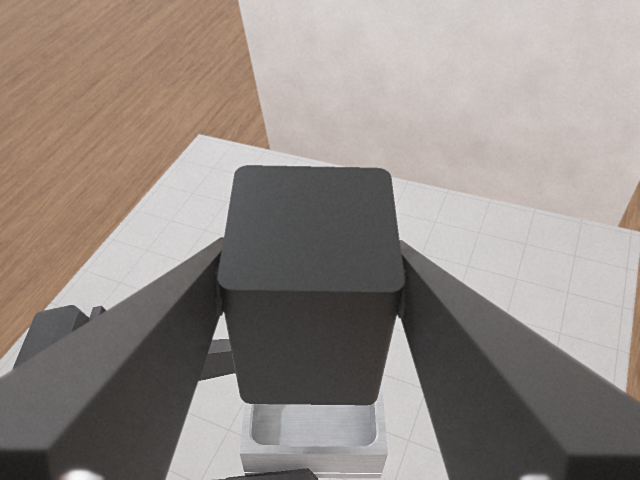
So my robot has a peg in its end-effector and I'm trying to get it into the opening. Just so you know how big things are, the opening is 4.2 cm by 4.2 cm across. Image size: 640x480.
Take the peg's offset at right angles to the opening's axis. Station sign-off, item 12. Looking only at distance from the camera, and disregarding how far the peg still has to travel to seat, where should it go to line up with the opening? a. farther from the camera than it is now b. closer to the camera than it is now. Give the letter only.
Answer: a

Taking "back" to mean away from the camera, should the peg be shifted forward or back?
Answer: back

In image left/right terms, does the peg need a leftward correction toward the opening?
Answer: No

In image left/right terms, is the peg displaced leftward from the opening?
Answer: Yes

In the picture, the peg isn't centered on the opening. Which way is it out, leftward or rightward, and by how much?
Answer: Leftward, 1.8 mm
